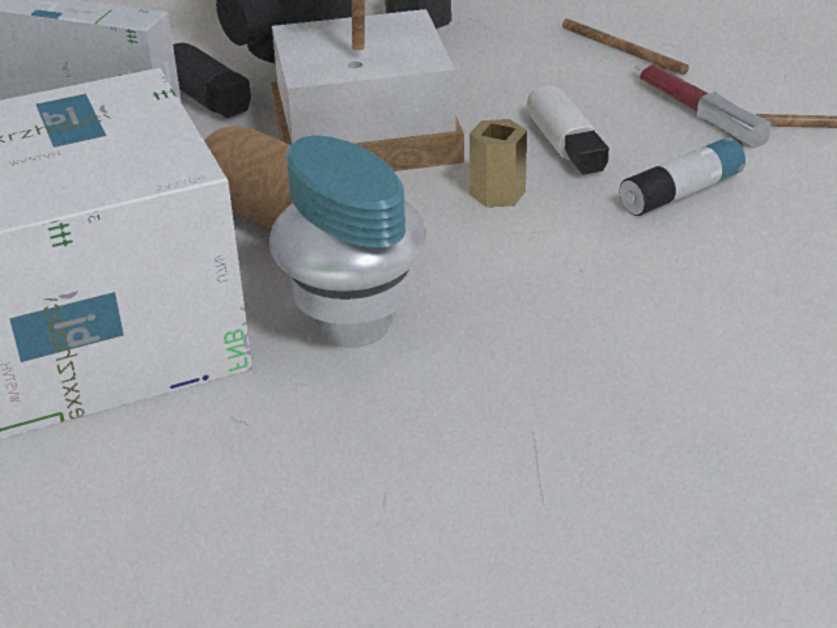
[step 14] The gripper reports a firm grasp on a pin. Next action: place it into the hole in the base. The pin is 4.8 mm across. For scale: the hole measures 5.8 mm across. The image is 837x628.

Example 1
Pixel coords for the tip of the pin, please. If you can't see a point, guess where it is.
(358, 47)
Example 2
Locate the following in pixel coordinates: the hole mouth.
(355, 64)
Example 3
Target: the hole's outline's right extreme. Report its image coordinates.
(362, 64)
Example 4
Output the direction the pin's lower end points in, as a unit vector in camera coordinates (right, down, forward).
[-0.03, 0.80, 0.60]
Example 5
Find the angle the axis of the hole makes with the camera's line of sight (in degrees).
64
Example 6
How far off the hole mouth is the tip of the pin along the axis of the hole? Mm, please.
4.2 mm
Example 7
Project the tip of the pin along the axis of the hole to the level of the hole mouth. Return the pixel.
(358, 57)
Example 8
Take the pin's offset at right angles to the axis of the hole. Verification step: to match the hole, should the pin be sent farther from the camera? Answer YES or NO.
NO
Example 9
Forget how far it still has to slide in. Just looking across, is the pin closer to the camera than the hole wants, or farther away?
farther away
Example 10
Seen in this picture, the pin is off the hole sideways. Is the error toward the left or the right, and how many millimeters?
Toward the right, 1.6 mm
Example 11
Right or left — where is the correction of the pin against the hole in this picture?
Left
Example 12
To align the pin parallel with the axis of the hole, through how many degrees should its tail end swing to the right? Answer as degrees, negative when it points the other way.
-3
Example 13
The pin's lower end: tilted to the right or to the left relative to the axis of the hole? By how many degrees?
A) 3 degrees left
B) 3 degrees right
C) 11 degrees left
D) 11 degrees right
A
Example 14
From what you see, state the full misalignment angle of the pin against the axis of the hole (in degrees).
3
